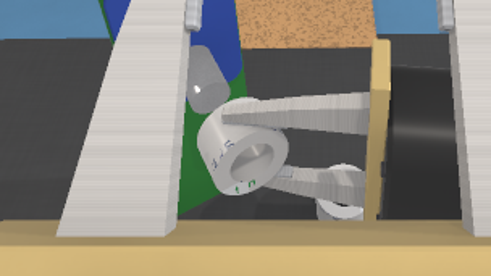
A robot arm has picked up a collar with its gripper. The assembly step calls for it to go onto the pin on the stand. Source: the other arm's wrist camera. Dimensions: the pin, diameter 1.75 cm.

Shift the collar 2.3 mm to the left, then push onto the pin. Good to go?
Not yet. Tilt the collar's tail end 6° further from the camera, pivoting on its leading end. Then make that move, and push it straight on.
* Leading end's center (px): (233, 128)
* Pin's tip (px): (211, 98)
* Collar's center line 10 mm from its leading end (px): (243, 145)
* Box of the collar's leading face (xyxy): [196, 97, 267, 158]
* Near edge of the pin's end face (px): (205, 86)
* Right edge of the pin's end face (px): (229, 87)
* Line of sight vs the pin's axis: 52°
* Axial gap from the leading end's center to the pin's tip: 18.9 mm
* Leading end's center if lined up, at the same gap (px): (228, 131)
